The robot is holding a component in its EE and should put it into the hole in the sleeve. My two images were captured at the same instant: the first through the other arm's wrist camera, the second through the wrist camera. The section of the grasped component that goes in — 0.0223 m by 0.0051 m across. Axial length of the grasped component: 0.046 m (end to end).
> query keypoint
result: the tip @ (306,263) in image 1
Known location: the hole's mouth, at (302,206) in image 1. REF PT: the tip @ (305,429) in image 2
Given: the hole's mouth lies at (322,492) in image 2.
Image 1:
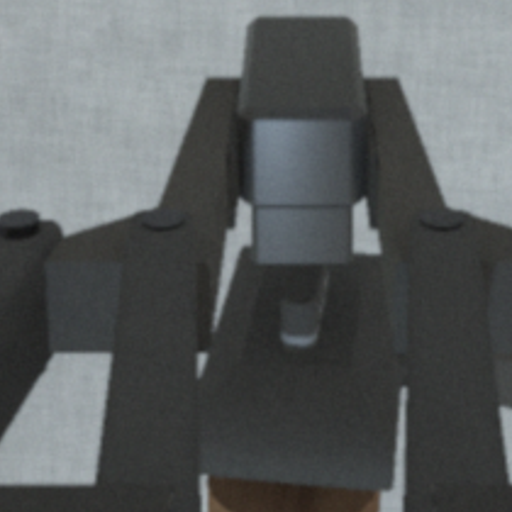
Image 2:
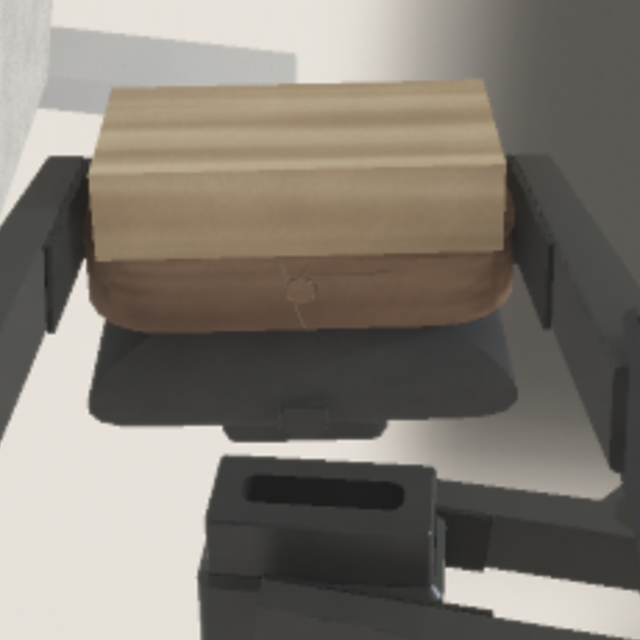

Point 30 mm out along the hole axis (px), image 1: (302,374)
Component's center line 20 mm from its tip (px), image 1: (306,371)
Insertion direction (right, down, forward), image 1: [0.00, -0.94, -0.35]
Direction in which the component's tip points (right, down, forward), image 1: [0.00, -0.94, -0.35]
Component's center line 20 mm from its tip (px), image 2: (302,304)
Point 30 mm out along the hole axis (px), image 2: (319,310)
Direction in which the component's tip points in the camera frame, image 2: [0.01, 0.92, 0.38]
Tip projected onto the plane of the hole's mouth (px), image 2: (307,494)
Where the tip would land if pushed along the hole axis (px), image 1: (306,199)
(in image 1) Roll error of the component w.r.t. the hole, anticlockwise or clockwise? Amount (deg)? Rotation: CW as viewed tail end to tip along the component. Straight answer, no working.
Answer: Anticlockwise, 7 degrees
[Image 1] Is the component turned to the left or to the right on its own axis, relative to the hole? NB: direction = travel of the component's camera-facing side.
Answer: Left
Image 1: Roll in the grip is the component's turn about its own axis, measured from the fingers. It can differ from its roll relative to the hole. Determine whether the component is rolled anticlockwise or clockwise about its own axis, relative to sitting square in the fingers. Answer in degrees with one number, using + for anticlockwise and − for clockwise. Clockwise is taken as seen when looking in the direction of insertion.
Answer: 0
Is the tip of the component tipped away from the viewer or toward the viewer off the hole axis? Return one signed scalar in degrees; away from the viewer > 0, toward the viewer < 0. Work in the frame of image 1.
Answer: 0
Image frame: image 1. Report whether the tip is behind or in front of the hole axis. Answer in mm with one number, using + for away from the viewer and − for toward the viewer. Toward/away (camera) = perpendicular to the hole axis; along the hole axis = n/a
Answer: 2
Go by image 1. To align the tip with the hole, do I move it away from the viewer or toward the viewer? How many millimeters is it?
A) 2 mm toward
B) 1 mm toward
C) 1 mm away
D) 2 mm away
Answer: A
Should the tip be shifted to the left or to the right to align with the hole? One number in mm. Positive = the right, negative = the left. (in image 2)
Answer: 2
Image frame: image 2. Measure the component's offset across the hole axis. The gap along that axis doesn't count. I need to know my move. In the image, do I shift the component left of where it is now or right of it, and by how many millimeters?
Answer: Right of it, 2 mm
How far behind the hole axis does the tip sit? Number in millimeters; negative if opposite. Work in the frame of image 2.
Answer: 0
